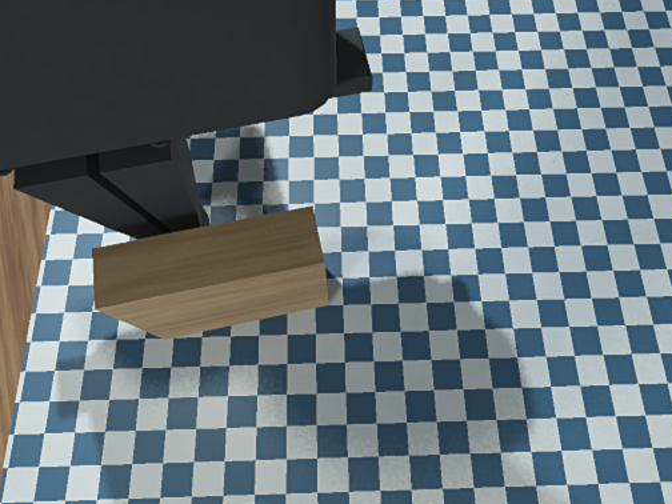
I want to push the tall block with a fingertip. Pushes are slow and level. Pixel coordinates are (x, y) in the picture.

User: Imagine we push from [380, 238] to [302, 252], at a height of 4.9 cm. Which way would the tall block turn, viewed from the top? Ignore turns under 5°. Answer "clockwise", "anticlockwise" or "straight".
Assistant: straight
